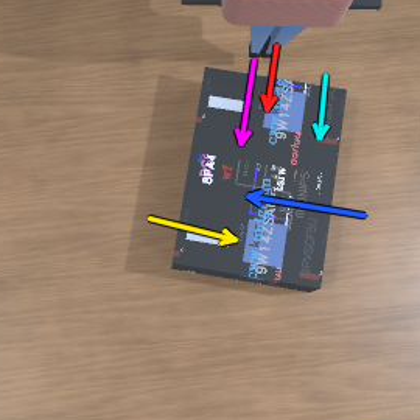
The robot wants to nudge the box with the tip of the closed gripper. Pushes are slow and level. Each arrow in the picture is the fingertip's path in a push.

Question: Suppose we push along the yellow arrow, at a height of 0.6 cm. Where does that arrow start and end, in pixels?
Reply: From (149, 218) to (235, 239)

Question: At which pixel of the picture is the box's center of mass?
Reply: (257, 180)

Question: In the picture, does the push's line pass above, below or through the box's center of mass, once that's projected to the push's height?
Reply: Below it

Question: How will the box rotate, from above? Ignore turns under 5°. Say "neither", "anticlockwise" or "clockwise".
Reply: anticlockwise
